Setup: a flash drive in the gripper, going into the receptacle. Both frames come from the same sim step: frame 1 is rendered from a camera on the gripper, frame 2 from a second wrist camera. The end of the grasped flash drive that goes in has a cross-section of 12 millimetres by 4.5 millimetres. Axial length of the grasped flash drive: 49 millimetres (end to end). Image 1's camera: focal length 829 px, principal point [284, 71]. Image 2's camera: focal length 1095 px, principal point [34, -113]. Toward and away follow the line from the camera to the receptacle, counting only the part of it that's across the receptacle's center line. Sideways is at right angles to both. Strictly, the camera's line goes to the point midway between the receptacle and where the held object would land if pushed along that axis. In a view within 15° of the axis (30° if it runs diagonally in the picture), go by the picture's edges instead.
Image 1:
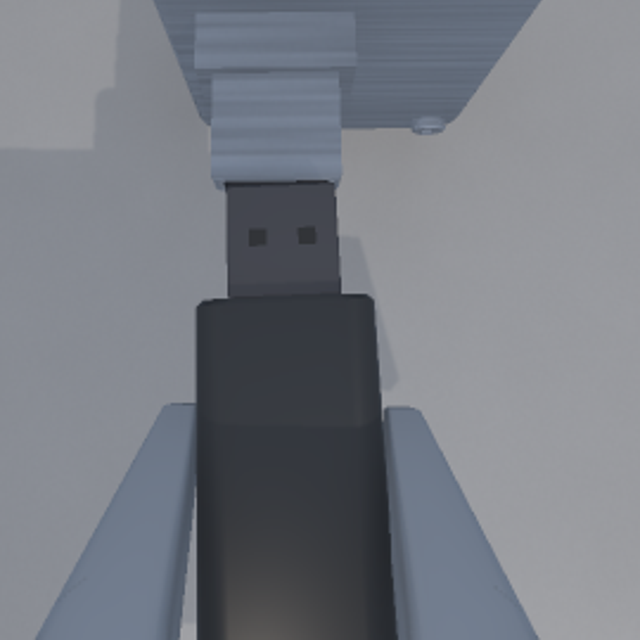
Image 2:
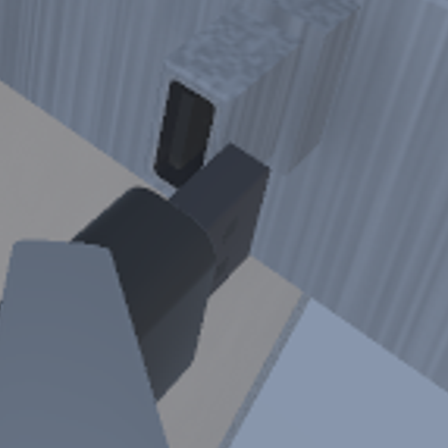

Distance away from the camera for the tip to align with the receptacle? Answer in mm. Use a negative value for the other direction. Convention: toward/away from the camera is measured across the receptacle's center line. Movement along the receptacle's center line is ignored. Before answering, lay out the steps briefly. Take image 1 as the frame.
Image 1: tip at [280, 187], receptacle at [276, 184]
Image 2: tip at [240, 199], receptacle at [183, 140]
Let g be the gap along the axis, d the offset away from image 1's camera, and s the offset to the right in image 1
s ≈ 0.4 mm
In image 1 it looks 0.3 mm out along the axis: 0.98 g + 0.18 d = 0.3
In image 2 it looks 7.3 mm across the axis (down is positive): -0.9 d + 0.43 s = 7.3
Solving: g = 1.8 mm, d = -7.9 mm
=> 7.9
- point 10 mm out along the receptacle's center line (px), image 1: [277, 269]
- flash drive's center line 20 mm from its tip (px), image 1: [287, 378]
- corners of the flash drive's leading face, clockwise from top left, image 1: [225, 185], [335, 181], [333, 188], [228, 193]
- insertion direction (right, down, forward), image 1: [-0.01, -0.95, 0.32]
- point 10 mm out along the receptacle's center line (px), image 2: [119, 193]
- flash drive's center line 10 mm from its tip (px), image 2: [176, 262]
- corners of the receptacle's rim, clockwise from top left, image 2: [171, 76], [216, 105], [195, 201], [152, 172]
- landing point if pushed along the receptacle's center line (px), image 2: [250, 189]
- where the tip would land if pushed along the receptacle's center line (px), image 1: [280, 171]
